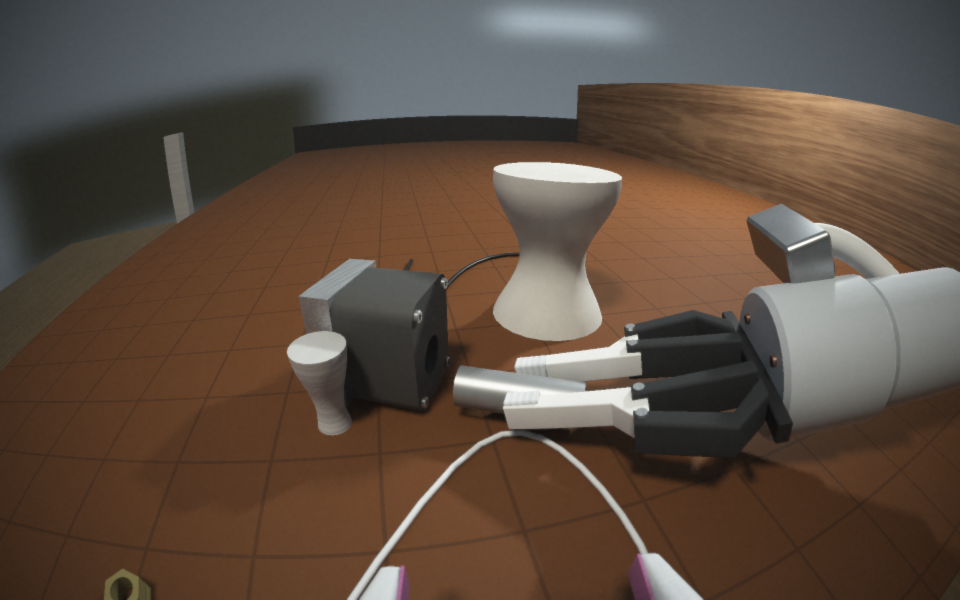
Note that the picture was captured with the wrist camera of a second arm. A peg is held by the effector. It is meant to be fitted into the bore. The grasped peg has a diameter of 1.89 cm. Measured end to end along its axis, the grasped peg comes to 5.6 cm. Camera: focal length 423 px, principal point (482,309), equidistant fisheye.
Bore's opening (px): (432,355)
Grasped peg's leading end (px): (458,385)
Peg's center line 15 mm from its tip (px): (490,390)
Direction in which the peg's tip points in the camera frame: [-0.97, -0.11, 0.20]
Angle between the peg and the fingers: 15°

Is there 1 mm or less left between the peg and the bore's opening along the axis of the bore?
No
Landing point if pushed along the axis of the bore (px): (427,380)

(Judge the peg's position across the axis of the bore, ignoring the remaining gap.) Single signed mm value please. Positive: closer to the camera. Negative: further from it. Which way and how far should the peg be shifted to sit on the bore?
-2.4
